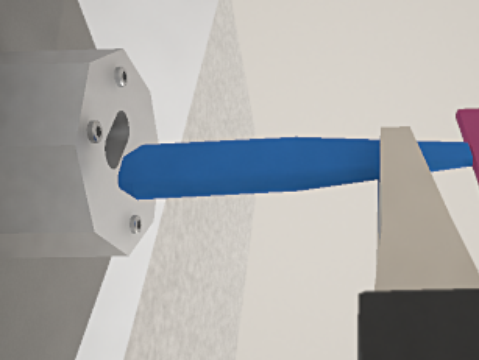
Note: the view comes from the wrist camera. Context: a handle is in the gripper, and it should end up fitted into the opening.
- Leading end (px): (122, 172)
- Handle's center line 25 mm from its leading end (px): (233, 166)
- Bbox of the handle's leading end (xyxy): [117, 156, 127, 189]
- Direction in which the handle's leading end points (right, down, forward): [-1.00, 0.05, -0.02]
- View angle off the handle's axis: 71°
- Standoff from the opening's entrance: 6.2 mm
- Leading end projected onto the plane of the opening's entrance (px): (95, 173)
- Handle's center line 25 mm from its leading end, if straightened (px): (232, 170)

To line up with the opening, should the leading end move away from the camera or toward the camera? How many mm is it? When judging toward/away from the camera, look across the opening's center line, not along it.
13.2 mm away

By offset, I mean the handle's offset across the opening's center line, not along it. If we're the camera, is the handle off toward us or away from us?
toward us

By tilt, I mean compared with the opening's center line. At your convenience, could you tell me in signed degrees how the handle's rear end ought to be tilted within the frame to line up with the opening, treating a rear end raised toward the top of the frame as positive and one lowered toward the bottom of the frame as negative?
-2°

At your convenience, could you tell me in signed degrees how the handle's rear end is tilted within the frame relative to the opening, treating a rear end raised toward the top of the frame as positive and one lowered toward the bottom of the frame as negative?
+2°

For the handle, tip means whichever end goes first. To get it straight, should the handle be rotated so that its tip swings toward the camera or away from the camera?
Away from the camera

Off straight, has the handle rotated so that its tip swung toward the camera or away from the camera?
Toward the camera
